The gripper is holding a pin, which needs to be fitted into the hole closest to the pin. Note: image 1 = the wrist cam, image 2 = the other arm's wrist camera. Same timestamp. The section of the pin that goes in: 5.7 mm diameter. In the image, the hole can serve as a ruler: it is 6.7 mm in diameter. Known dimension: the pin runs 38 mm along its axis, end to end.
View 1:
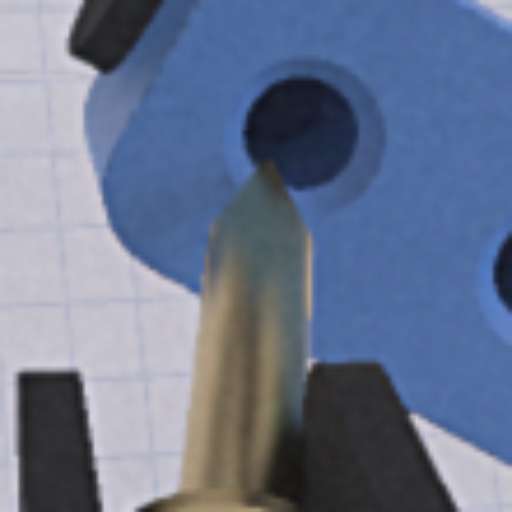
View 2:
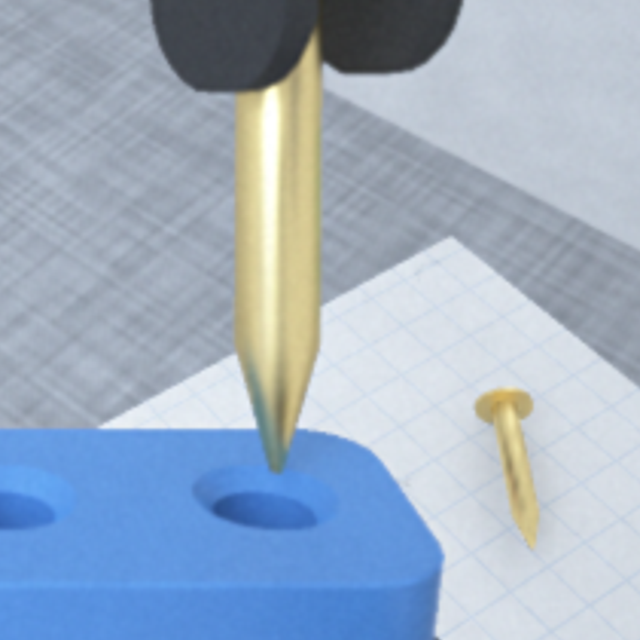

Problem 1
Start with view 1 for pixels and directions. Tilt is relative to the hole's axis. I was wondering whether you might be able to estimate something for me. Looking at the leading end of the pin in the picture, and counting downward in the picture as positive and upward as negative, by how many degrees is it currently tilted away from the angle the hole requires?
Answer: -17°
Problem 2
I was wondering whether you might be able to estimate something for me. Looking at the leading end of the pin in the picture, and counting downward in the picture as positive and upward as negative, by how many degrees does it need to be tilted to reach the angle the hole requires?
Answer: +17°
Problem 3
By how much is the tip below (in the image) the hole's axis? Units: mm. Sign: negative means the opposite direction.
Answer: 1
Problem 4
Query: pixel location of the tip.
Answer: (266, 166)
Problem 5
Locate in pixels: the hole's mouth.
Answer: (304, 138)
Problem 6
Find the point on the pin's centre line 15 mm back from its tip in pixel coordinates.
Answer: (254, 315)
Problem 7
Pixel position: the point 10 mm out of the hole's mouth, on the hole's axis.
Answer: (335, 182)
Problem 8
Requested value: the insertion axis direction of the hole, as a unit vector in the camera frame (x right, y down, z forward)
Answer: [-0.02, -0.08, 1.00]
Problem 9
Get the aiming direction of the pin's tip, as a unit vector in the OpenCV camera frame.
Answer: [0.16, -0.36, 0.92]
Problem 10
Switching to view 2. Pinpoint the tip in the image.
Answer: (276, 473)
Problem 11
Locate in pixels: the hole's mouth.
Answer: (265, 496)
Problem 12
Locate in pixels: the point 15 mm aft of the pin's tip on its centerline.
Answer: (277, 246)
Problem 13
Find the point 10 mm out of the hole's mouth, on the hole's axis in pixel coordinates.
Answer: (276, 351)
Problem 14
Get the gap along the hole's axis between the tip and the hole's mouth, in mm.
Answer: 0
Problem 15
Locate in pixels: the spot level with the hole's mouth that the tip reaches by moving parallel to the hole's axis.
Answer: (275, 479)
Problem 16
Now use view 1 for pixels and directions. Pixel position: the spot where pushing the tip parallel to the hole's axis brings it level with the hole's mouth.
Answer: (265, 164)
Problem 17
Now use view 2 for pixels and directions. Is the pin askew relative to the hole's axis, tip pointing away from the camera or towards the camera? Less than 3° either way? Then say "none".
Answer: Towards
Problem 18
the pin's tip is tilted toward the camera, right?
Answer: yes
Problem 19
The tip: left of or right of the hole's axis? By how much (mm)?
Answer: 1 mm right
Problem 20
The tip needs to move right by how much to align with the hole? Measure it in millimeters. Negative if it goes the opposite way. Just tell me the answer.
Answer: -1
